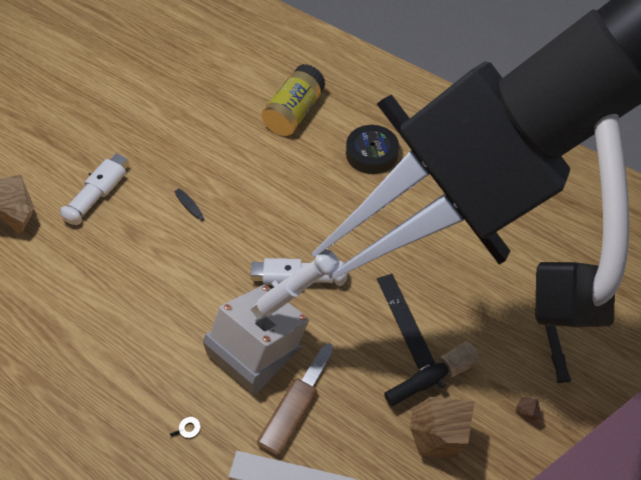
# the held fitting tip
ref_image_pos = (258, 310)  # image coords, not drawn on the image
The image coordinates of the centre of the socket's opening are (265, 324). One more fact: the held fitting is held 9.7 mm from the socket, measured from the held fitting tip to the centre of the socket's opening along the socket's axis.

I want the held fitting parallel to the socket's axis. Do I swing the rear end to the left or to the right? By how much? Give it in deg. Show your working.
Tip at (258, 310)
50 mm back along its center line: (299, 282)
If it were straight, that would be at (277, 263)
The difference has a component of 27.1 px to the right
At about 1.28 px/mm, that's 27.1 / 1.28 = 21.2 mm
Its rear end leans asin(21.2 / 50) = 25° that way, so its tip points to the left
Final answer: left, 25°

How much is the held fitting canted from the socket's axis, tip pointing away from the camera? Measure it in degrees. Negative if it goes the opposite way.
7

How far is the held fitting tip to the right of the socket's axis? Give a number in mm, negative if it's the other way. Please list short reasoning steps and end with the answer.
Tip at (258, 310), socket at (265, 324)
Gap along the axis ≈ 9.7 mm
Pushed straight in, it lands at (255, 319)
Its miss has a component of 11.3 px to the left
Scale that way ≈ 1.21 px/mm
Offset = 11.3 / 1.21 = 9.3 mm
Final answer: -9.3

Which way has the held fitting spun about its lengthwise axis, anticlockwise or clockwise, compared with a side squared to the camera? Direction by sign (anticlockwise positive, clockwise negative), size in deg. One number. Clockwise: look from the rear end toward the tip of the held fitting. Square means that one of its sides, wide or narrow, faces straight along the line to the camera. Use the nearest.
4

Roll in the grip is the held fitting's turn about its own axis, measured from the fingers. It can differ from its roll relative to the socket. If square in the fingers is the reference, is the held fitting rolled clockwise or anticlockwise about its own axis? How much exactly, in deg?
0°

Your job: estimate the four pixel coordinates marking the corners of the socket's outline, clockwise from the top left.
(254, 323), (266, 316), (276, 325), (264, 332)

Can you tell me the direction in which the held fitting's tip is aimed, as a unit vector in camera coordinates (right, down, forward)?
[-0.68, 0.50, 0.53]

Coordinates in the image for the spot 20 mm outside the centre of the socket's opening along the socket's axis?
(272, 306)

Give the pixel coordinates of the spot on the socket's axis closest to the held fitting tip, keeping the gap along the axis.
(269, 315)
